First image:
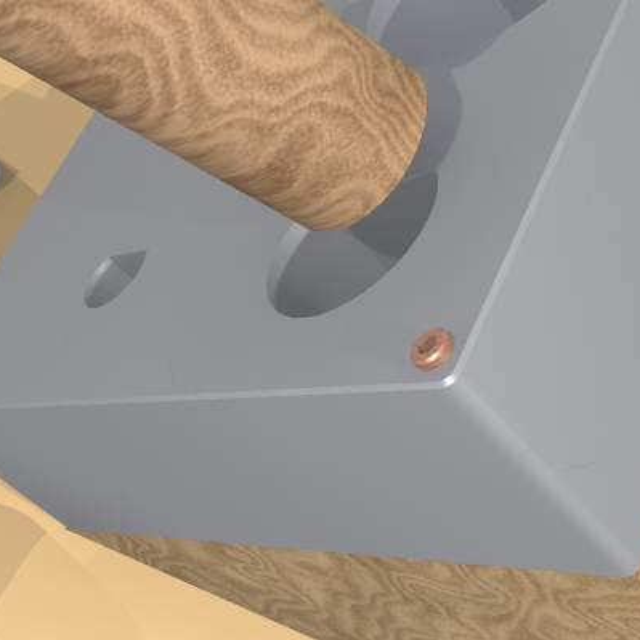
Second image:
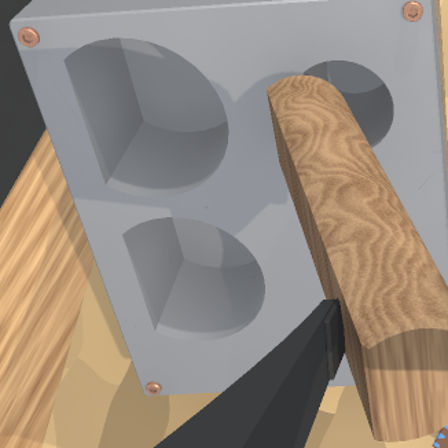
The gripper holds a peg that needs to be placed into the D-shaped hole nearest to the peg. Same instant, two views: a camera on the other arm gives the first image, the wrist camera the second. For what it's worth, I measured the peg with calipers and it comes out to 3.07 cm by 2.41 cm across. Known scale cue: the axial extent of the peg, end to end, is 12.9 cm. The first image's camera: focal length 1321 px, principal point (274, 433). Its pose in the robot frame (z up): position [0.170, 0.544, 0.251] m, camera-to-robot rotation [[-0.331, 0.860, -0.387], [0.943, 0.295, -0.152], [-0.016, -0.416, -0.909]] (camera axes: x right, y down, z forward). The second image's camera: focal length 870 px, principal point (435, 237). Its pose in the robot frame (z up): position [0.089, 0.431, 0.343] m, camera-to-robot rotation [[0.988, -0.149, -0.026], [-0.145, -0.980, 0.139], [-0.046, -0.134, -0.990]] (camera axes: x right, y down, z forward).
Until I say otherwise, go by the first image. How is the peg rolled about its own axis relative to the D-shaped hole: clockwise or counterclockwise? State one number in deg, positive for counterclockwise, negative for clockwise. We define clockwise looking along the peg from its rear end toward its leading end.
-1
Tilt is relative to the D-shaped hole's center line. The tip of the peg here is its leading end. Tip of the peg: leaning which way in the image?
Right
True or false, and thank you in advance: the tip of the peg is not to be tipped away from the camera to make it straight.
True
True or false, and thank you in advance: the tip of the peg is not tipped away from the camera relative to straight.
False
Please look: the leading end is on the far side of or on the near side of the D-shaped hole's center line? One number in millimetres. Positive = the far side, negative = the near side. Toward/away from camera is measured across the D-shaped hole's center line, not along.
7
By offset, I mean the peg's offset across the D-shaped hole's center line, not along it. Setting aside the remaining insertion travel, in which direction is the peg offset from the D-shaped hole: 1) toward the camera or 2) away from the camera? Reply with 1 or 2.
2
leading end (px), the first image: (356, 144)
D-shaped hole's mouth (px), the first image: (348, 232)
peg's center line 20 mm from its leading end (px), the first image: (266, 86)
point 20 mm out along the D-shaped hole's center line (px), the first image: (269, 147)
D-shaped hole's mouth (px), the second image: (341, 109)
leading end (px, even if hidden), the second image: (300, 120)
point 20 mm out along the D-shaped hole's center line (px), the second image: (335, 139)
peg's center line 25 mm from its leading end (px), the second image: (314, 154)
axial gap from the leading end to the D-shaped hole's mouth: 7 mm
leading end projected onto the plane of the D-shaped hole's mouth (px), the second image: (302, 110)
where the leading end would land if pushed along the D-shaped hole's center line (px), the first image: (382, 173)
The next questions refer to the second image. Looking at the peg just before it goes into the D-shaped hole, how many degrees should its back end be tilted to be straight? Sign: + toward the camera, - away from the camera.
-7°
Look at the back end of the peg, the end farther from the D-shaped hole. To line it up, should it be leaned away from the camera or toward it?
Away
